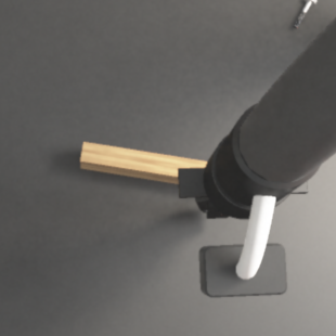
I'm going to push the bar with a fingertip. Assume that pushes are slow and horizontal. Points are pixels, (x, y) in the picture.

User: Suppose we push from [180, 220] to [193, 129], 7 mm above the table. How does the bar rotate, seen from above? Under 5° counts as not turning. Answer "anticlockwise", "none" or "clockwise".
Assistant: anticlockwise
